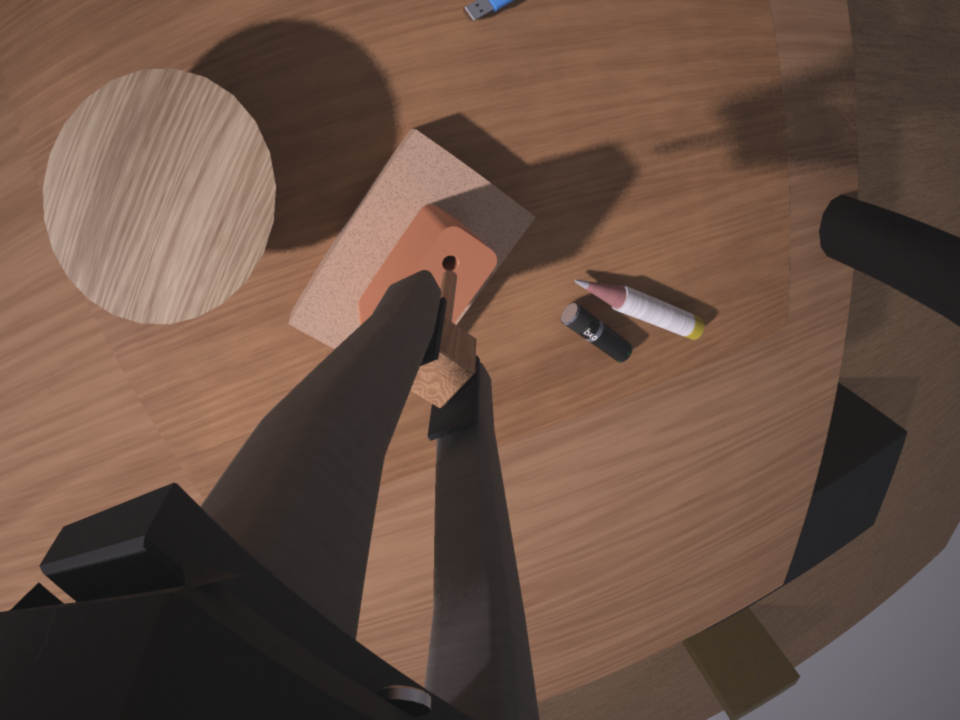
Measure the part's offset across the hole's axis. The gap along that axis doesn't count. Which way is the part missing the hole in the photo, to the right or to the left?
It's missing it to the left.

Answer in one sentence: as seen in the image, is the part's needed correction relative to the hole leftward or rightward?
Its needed correction is rightward.

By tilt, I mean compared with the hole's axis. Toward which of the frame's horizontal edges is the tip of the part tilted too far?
Toward the top edge

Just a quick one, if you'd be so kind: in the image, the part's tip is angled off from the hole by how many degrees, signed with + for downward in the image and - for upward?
-6°

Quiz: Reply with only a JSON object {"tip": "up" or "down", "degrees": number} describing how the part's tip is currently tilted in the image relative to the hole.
{"tip": "up", "degrees": 6}

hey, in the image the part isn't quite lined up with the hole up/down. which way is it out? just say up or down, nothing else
up

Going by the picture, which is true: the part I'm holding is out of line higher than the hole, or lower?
higher

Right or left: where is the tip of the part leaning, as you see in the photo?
right
